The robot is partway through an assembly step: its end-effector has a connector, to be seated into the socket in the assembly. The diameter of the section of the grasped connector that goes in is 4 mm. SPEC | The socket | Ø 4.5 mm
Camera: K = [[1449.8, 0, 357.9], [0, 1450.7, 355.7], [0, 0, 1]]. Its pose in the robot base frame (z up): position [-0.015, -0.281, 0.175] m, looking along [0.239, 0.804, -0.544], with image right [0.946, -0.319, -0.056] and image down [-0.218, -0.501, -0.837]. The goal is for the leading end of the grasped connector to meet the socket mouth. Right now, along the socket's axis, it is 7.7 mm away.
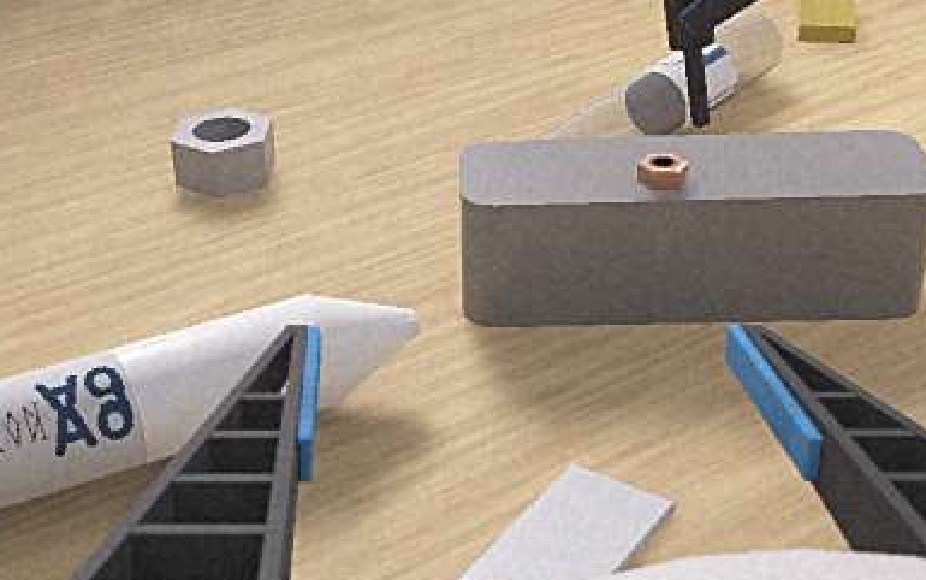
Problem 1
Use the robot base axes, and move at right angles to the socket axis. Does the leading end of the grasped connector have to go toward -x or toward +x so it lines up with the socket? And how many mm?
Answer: 8.1 mm -x
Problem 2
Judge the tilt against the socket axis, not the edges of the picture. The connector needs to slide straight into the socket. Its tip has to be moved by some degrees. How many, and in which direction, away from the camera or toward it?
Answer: 4 degrees, away from the camera.
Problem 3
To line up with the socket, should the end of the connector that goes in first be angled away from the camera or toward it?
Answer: away
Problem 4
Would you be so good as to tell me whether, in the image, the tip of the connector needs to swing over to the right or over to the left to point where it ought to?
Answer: It needs to swing 10° over to the left.
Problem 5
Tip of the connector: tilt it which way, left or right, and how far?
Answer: 10° to the left
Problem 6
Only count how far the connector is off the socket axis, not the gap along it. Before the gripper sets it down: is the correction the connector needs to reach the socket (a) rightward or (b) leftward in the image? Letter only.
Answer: b
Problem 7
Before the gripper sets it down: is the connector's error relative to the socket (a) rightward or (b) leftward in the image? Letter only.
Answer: a
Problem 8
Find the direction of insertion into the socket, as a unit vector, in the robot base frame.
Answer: [0.00, 0.00, -1.00]
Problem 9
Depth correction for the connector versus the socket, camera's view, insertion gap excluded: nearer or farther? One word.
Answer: nearer
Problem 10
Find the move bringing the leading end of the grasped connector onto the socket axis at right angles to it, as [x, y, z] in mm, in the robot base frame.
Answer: [-8.1, 1.2, 0.0]
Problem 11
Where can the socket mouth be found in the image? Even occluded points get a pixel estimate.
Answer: [662, 162]
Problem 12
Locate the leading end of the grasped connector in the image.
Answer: [701, 124]
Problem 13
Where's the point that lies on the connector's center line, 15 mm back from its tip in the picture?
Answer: [693, 57]
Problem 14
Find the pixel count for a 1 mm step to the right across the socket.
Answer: 4.7
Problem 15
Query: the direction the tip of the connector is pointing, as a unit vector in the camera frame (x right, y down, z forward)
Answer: [0.21, 0.87, 0.44]
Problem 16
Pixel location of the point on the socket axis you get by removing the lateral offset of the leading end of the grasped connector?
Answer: [664, 129]
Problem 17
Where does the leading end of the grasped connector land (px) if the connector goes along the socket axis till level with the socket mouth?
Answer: [698, 157]
